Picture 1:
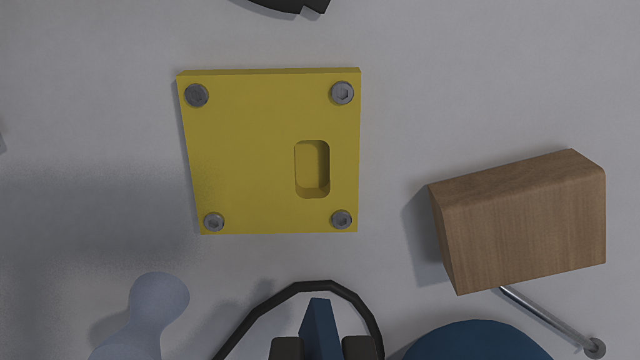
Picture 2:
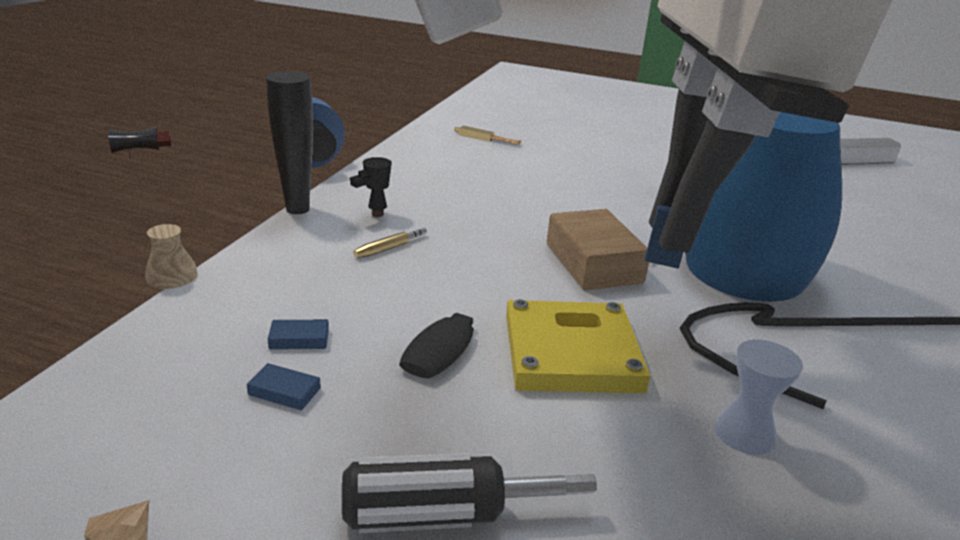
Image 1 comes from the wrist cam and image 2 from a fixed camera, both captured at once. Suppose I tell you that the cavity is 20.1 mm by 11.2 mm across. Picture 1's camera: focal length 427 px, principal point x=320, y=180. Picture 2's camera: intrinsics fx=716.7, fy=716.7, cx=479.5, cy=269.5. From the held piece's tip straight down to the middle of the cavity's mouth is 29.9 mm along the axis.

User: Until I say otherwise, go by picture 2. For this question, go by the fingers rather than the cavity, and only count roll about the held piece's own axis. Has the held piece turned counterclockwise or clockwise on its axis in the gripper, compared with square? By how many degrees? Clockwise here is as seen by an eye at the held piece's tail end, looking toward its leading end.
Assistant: Clockwise, 17°
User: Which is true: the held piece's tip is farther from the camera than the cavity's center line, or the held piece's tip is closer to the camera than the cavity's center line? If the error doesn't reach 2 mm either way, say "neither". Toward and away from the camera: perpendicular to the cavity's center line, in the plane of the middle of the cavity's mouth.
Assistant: Farther
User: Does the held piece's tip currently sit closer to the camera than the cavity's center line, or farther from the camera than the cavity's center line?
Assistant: Farther
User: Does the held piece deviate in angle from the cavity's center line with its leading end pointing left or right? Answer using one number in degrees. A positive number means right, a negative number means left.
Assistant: -3
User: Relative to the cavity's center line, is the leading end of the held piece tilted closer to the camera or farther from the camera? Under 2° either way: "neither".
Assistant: Closer
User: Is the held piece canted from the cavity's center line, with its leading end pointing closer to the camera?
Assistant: Yes
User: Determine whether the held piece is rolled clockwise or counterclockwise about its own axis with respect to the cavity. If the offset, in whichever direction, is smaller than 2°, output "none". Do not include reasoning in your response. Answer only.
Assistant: Clockwise
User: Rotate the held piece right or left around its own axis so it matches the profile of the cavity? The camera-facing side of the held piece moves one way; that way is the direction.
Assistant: Right
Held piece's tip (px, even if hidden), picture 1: x=313, y=315
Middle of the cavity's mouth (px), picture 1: x=312, y=170
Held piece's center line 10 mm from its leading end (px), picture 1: x=318, y=344
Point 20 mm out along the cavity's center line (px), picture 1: x=311, y=199
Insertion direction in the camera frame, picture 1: [-0.01, -0.42, 0.91]
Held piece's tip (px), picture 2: x=661, y=263
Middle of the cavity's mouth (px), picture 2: x=577, y=319
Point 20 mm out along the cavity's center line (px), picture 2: x=583, y=280
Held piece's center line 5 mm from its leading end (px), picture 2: x=664, y=252
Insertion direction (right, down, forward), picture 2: [-0.06, 0.86, 0.50]
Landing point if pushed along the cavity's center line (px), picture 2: x=648, y=322
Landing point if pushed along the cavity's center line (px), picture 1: x=314, y=254
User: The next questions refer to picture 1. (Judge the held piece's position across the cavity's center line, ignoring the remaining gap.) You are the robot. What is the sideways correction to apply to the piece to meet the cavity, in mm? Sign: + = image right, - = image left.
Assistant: -1.0 mm
